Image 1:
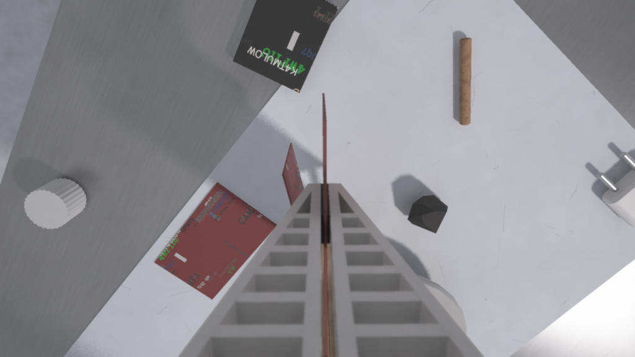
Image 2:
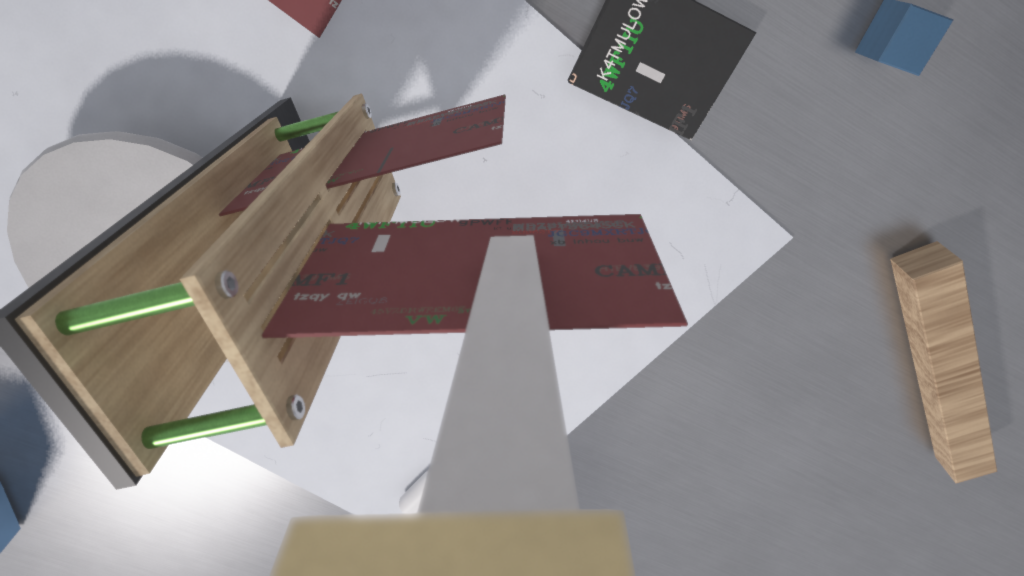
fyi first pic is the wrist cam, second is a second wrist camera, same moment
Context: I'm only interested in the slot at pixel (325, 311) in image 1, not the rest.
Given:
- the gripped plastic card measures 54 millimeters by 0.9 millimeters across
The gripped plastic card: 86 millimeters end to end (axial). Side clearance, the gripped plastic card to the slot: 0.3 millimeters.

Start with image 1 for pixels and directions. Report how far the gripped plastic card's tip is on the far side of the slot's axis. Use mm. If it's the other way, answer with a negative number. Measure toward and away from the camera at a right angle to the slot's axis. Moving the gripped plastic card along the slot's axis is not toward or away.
-3.1

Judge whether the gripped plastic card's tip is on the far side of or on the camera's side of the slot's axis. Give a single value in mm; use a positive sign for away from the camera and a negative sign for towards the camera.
-3.1

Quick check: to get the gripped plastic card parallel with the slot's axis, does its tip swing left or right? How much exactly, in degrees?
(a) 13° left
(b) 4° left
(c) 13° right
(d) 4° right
c

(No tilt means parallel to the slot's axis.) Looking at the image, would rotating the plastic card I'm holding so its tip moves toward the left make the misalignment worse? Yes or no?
Yes

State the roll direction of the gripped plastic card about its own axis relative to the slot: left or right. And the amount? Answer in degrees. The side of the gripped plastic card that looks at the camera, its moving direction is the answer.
0°
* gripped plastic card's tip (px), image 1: (325, 315)
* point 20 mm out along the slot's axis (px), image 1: (314, 270)
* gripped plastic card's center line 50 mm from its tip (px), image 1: (324, 202)
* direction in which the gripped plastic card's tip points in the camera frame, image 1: [0.01, 0.95, 0.32]
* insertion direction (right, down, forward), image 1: [0.23, 0.92, 0.32]
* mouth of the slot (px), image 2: (303, 267)
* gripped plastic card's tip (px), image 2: (300, 272)
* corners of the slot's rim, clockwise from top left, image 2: (330, 219), (332, 224), (266, 331), (263, 325)
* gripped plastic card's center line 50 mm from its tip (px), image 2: (508, 265)
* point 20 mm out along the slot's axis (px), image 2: (380, 248)
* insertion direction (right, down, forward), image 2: [-0.97, 0.22, 0.14]
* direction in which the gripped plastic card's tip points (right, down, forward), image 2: [-1.00, 0.03, 0.02]
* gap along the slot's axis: 0.4 mm
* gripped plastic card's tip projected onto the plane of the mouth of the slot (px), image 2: (299, 272)
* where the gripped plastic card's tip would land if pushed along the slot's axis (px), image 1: (325, 316)
